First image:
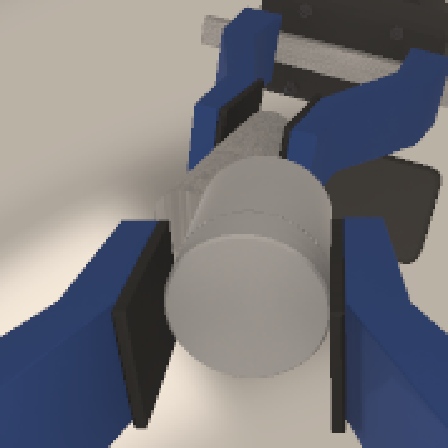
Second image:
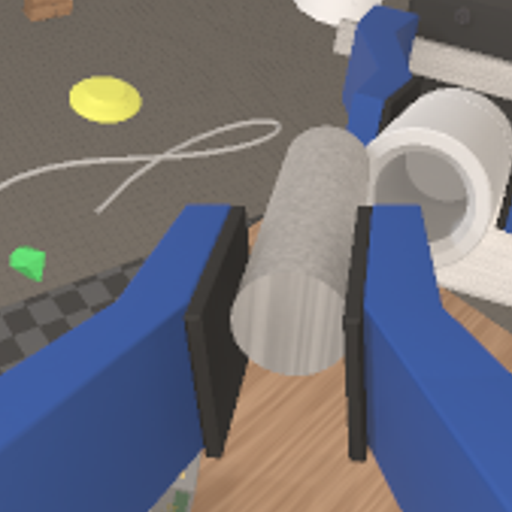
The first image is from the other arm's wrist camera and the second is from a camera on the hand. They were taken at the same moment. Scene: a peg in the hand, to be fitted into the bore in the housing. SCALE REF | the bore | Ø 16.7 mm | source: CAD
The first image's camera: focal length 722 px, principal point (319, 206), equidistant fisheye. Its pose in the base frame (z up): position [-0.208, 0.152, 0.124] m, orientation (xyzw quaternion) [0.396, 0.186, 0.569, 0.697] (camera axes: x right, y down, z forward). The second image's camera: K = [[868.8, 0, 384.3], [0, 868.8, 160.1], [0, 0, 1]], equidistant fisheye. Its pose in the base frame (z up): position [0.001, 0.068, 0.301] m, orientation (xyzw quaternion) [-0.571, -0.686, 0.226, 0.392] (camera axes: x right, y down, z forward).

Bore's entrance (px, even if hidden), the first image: (266, 217)
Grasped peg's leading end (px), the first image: (186, 224)
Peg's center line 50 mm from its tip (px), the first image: (268, 138)
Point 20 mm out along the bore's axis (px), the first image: (274, 179)
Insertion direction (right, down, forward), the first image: [-0.02, 0.40, -0.92]
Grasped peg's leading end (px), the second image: (327, 166)
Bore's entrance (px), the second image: (418, 201)
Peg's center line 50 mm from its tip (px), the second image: (292, 322)
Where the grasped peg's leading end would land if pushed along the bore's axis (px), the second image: (331, 163)
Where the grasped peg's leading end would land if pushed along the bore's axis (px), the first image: (184, 228)
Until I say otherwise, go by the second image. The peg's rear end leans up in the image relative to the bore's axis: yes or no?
No
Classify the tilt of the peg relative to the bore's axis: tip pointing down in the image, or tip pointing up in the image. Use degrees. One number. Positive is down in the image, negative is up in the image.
-5
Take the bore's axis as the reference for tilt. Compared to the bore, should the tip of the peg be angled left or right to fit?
Right.
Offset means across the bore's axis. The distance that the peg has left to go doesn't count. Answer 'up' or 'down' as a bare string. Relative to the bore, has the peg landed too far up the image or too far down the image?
up
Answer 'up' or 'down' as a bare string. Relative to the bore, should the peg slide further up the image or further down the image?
down
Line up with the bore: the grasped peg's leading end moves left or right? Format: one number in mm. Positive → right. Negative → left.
16
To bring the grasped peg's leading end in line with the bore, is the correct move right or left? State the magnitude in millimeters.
Right, 16 mm
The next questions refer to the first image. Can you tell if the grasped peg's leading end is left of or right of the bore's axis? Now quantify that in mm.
Left, 15 mm
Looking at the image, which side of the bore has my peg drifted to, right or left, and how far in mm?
Left, 15 mm
